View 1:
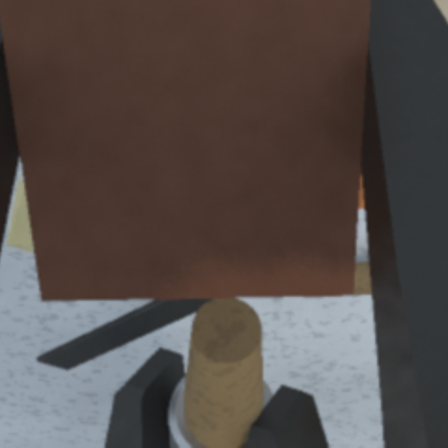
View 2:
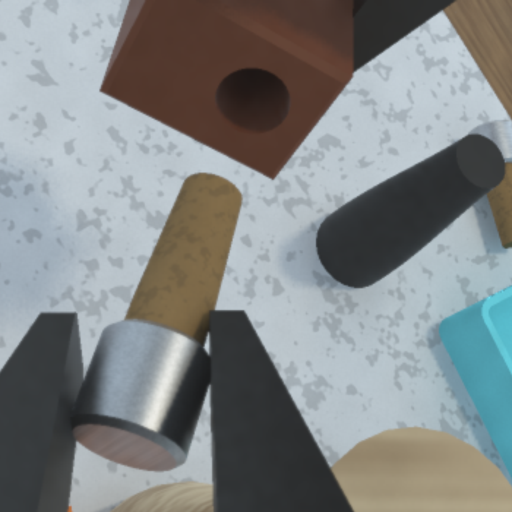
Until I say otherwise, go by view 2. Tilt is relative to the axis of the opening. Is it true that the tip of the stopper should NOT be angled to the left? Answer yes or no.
no
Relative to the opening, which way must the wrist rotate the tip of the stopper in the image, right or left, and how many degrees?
Left, 8.4 degrees
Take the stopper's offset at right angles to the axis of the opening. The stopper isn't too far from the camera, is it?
Yes, it is.
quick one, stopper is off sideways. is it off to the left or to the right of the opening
to the left
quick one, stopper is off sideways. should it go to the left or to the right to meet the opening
to the right
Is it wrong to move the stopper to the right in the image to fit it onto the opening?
No
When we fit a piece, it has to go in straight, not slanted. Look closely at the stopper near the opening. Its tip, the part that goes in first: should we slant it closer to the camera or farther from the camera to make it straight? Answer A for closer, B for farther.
B
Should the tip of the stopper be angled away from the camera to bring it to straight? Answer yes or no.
yes
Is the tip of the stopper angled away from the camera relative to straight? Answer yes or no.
no
